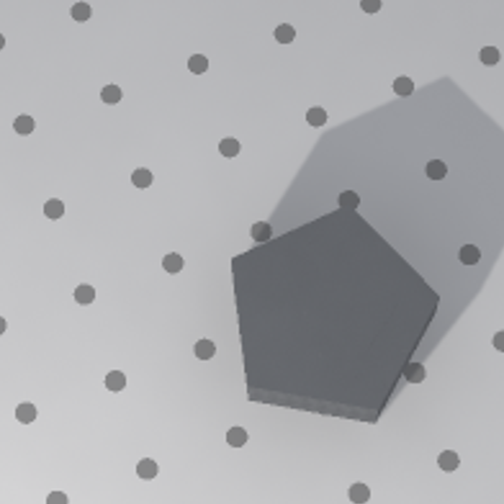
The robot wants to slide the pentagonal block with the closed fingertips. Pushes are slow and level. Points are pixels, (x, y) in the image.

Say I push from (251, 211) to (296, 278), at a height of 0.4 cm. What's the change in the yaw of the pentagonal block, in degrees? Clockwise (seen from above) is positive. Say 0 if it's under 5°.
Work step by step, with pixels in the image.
In the image, it goes mostly down.
The center of mass is at (328, 318). Projected to the push's height, it's at (327, 324).
The push's line passes through the center of mass.
Pushing down, through the center of mass, slides it with almost no turn.
Answer: 0
